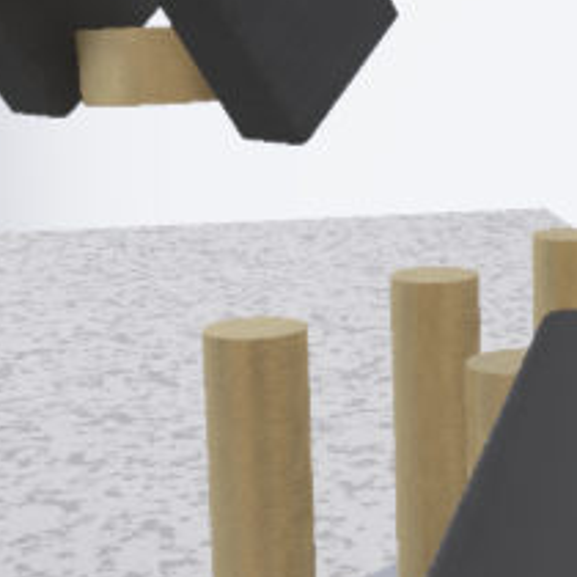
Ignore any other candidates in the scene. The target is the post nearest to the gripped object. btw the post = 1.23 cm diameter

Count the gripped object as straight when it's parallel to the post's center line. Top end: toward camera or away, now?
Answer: away
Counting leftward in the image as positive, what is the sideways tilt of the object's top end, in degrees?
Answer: 3°
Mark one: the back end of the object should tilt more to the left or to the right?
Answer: right
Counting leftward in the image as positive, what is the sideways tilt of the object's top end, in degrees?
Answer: 3°
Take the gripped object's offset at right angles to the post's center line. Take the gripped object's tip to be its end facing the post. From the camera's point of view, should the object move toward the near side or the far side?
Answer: Toward the near side.
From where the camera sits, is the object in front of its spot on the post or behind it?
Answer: behind
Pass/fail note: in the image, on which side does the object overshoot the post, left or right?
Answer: Left
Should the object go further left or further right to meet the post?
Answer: right
